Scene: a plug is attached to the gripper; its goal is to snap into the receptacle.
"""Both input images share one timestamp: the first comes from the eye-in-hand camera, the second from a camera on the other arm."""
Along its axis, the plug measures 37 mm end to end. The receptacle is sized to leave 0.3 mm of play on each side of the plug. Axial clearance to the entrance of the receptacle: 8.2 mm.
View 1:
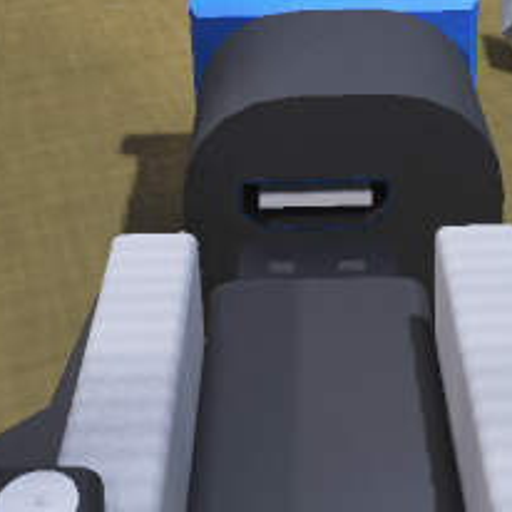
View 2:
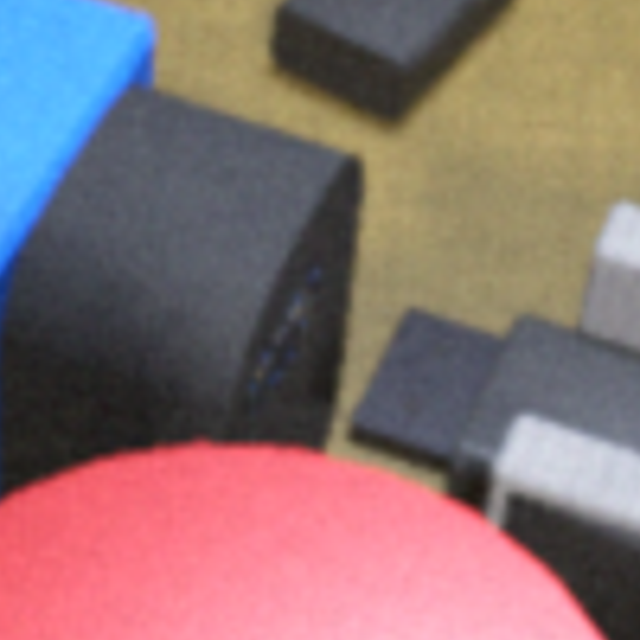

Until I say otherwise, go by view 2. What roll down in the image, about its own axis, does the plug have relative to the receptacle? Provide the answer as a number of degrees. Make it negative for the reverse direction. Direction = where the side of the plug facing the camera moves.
0

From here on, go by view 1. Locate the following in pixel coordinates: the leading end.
(316, 257)

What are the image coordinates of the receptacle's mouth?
(315, 204)

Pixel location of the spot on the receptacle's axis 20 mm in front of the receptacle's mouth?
(319, 344)

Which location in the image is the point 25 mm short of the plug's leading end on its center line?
(323, 475)

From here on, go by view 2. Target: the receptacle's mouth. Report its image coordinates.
(283, 346)

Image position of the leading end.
(375, 379)

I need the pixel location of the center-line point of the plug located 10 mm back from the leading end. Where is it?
(490, 419)

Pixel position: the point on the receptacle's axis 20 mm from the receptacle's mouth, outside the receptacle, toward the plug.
(511, 424)

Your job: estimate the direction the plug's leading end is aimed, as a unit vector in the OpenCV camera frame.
[-0.92, -0.32, 0.23]

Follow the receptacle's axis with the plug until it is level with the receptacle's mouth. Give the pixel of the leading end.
(283, 348)

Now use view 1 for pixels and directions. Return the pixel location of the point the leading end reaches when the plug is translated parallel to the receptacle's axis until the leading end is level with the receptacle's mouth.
(315, 206)

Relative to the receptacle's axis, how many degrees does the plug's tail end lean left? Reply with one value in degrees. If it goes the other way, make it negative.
0

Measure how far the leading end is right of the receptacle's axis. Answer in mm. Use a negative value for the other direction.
0.0
